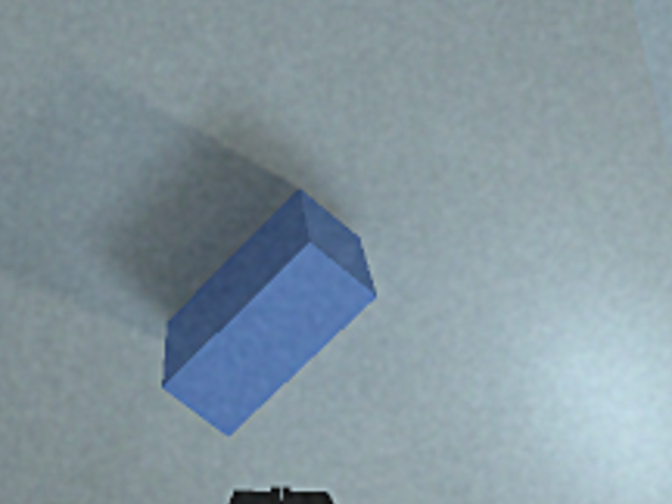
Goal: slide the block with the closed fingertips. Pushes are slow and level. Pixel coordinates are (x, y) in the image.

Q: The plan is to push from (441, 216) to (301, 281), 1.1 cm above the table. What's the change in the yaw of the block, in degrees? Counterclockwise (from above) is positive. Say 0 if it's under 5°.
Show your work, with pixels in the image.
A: In the image, it goes mostly left.
The center of mass is at (264, 310). Projected to the push's height, it's at (263, 299).
The push's line passes through the center of mass.
Pushing left, through the center of mass, slides it with almost no turn.
Answer: 0
